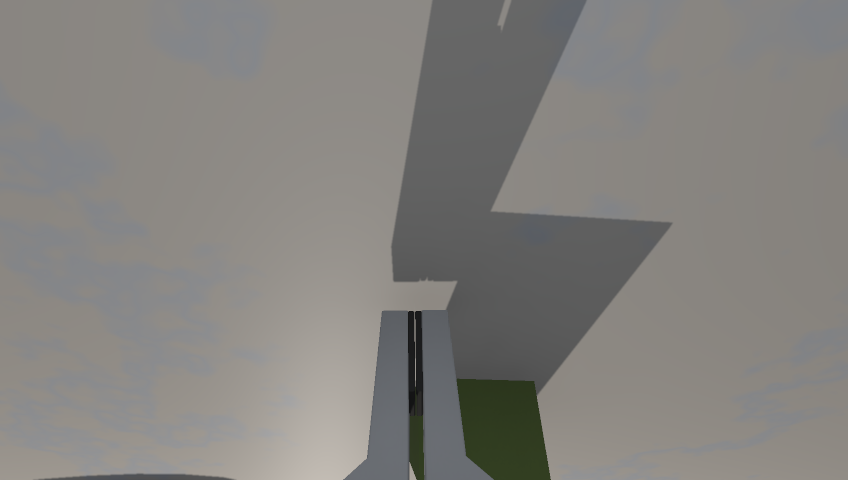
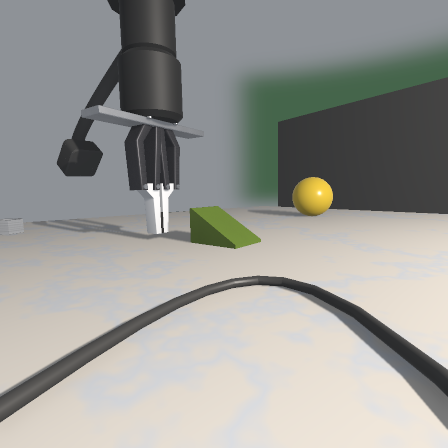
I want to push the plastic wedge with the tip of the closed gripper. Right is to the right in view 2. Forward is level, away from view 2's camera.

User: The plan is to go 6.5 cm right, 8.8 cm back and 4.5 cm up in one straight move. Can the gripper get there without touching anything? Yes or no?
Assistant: Yes
